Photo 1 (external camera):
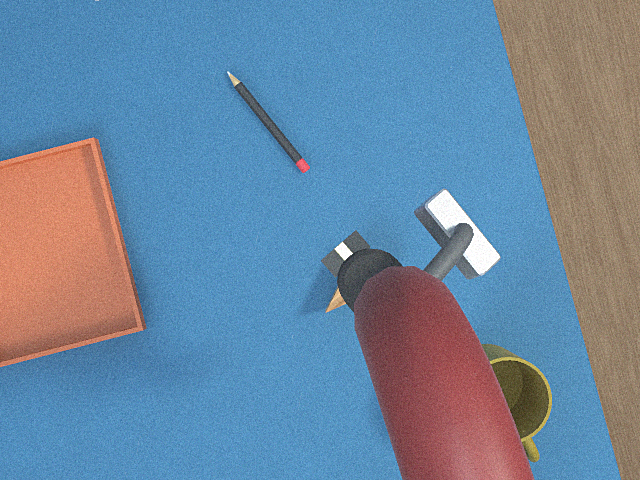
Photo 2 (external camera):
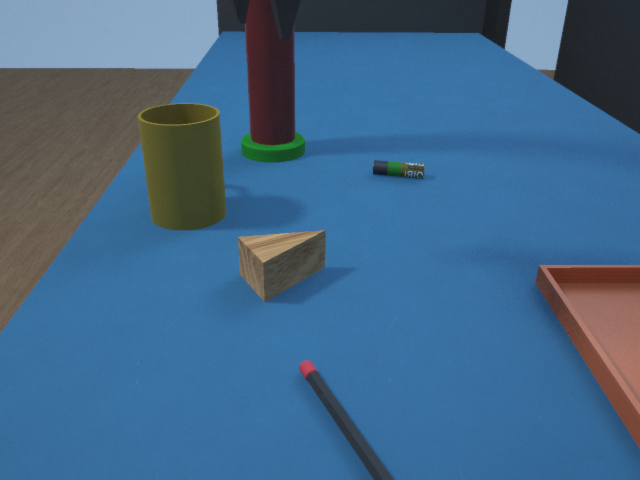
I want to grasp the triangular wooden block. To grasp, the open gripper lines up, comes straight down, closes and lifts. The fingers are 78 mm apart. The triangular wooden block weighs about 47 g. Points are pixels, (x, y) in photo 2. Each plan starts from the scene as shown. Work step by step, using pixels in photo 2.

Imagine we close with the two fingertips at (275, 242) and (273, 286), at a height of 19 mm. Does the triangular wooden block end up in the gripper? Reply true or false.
Way in: clear.
The fingers overlap it by 20 mm from their tips.
Width at the pads: 44 mm
Once gripped, the pads press on it about 20° from head-on.
Weight: about 47 g
Center of mass: (276, 262), 6 mm horizontally from the middle of where it's gripped
The pads can hold that.
Answer: true

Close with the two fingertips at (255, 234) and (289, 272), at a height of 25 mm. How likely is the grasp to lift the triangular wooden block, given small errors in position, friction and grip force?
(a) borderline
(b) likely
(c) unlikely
Way in: clear.
The fingers overlap it by 14 mm from their tips.
Width at the pads: 38 mm
Once gripped, the pads press on it about 20° from head-on.
Weight: about 47 g
Center of mass: (276, 262), 2 mm horizontally from the middle of where it's gripped
The pads can hold that.
Answer: b
